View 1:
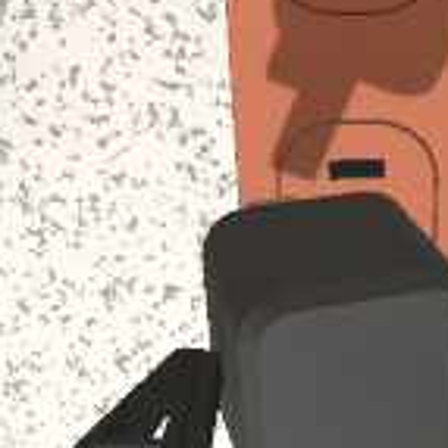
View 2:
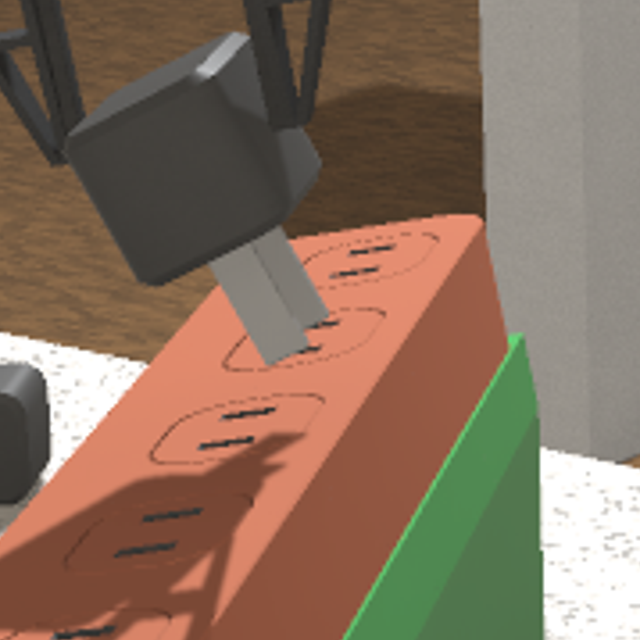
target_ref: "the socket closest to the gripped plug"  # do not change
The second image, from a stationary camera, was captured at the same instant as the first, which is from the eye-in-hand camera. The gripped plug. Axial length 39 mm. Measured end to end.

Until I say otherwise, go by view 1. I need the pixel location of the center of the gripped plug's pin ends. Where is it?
(272, 248)
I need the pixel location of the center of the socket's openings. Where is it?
(357, 211)
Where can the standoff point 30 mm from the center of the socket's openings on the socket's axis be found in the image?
(358, 324)
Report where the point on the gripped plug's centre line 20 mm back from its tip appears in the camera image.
(313, 321)
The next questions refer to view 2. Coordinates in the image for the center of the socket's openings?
(237, 428)
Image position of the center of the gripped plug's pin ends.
(299, 341)
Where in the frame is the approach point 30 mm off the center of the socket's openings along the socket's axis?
(188, 212)
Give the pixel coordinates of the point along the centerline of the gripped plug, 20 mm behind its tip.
(224, 210)
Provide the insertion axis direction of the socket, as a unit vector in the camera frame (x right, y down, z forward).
[0.19, 0.95, 0.24]
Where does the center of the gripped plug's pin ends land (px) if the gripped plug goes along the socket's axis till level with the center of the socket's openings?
(316, 416)
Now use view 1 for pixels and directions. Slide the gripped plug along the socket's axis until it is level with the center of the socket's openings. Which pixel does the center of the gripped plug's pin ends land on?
(277, 213)
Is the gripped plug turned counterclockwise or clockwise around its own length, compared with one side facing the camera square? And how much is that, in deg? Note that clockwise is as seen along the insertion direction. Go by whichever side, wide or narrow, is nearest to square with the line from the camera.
23° clockwise
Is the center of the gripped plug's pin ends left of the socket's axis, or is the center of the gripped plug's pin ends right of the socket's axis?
Left
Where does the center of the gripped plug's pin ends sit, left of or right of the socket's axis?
Left
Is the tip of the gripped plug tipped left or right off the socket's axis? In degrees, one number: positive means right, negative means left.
-17
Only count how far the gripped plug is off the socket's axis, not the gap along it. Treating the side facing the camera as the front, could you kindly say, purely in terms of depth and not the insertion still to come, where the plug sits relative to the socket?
Behind it
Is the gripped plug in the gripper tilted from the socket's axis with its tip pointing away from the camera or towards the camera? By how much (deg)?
3° away
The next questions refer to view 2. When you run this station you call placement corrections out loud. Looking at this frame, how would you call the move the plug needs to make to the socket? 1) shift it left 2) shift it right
1
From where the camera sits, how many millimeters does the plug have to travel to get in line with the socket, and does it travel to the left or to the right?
10.5 mm, to the left
